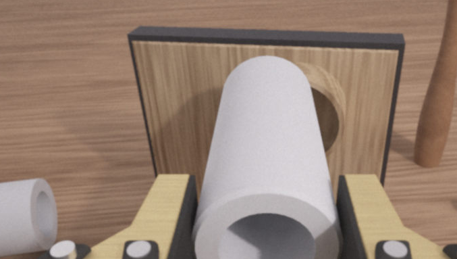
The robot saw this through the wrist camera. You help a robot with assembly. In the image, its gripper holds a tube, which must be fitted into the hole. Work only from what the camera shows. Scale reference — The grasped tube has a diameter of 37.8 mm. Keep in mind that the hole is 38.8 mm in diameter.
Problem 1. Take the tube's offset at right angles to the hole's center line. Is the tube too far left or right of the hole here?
left
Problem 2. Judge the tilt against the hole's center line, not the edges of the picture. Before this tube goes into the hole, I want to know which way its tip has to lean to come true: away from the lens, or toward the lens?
Toward the lens
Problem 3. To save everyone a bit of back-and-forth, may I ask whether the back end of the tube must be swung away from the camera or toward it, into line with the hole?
Away
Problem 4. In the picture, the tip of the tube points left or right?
left
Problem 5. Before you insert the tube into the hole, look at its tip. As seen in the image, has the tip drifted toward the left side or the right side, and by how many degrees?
The left side, 10 degrees
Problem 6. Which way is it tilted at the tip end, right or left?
left
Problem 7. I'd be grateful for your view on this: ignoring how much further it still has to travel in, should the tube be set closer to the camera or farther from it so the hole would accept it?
farther
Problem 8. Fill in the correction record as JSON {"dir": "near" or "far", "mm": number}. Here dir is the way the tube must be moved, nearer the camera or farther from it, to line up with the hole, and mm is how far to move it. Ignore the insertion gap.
{"dir": "far", "mm": 9.0}
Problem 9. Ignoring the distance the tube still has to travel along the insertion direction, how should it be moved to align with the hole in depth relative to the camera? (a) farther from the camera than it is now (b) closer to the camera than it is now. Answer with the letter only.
a
